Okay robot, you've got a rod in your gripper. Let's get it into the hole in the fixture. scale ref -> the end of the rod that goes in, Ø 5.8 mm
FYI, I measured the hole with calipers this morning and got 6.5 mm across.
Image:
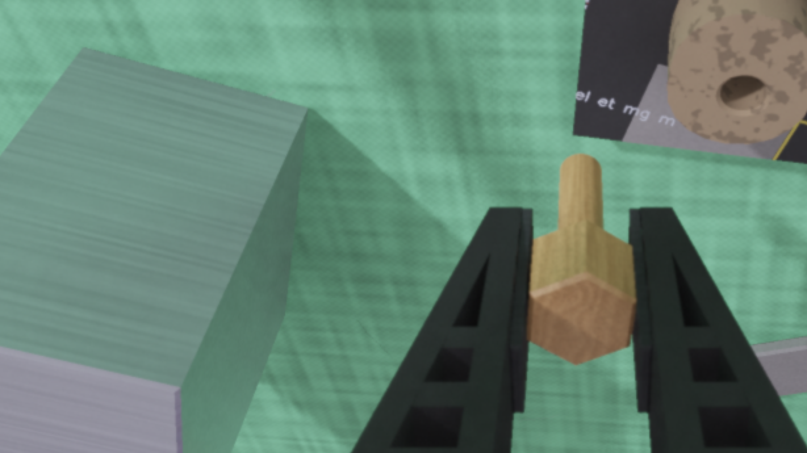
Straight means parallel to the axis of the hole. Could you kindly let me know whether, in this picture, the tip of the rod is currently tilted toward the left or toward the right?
The tip is tilted toward the left.
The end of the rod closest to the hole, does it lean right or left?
It leans left.
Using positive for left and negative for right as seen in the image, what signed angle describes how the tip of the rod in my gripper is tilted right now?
6°
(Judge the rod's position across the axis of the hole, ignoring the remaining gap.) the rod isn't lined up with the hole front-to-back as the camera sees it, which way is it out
back, away from the camera
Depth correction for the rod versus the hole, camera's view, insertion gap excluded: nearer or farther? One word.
nearer
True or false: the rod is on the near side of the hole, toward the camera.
False
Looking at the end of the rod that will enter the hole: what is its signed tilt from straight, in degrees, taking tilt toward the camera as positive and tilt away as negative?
-14°
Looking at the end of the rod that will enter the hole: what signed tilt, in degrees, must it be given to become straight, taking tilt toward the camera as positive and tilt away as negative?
14°
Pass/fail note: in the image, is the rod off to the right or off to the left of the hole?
Off to the left
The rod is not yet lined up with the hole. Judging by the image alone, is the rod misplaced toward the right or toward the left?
Toward the left
